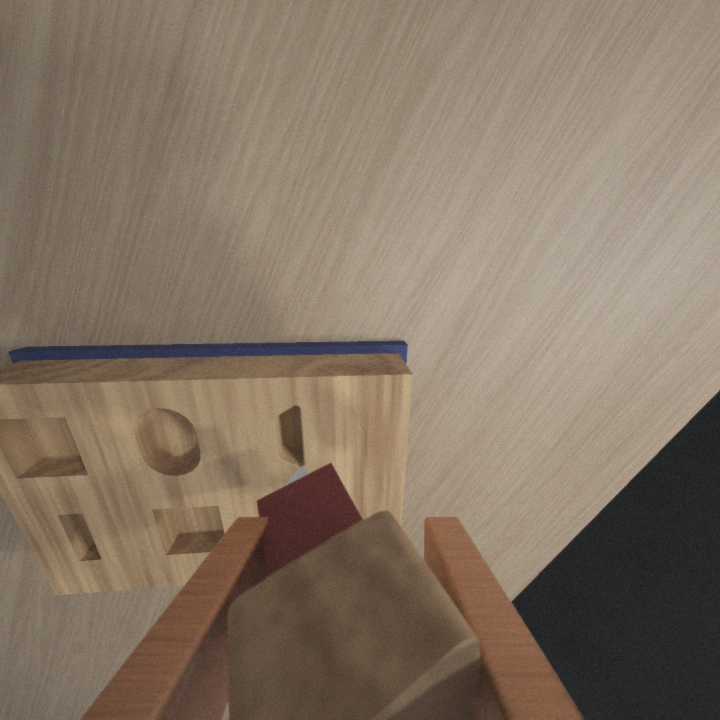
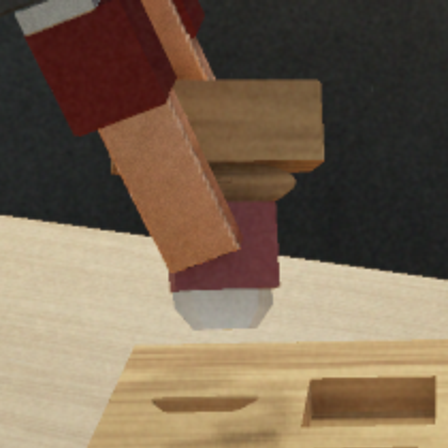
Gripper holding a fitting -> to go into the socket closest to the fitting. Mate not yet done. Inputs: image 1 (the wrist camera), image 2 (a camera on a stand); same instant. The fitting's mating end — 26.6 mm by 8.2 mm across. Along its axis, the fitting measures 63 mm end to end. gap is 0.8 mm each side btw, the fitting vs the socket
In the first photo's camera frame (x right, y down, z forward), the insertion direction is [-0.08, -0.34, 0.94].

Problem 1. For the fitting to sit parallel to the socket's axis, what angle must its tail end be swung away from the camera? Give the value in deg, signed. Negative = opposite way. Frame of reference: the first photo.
6
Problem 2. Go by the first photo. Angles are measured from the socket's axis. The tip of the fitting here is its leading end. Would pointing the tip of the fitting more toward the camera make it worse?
No
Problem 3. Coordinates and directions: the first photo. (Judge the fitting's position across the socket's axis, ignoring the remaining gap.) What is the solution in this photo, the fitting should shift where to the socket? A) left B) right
A
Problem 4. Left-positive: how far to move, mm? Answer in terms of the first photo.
7.9 mm
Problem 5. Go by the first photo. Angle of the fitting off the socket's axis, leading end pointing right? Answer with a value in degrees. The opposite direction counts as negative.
-20
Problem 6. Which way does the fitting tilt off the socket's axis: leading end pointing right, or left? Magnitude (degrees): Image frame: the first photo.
20° left
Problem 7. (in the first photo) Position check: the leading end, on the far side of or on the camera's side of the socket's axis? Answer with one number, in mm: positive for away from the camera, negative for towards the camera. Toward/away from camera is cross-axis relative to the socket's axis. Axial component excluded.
5.3
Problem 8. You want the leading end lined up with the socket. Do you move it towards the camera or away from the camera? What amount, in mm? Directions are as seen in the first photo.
5.3 mm towards
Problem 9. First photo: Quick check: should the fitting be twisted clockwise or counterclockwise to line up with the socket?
clockwise
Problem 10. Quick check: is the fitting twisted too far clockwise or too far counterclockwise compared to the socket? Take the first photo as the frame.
counterclockwise
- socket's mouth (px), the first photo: (289, 438)
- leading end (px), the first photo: (301, 489)
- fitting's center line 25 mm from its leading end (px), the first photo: (323, 554)
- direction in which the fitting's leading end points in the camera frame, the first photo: [-0.42, -0.29, 0.86]
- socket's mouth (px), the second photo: (203, 404)
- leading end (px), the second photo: (226, 329)
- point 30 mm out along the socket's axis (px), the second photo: (193, 298)
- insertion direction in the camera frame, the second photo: [0.00, 0.90, 0.44]
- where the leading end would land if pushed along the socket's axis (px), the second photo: (232, 394)
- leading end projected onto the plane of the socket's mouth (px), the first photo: (306, 452)
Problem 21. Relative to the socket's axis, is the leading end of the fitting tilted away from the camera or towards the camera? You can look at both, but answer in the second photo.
towards
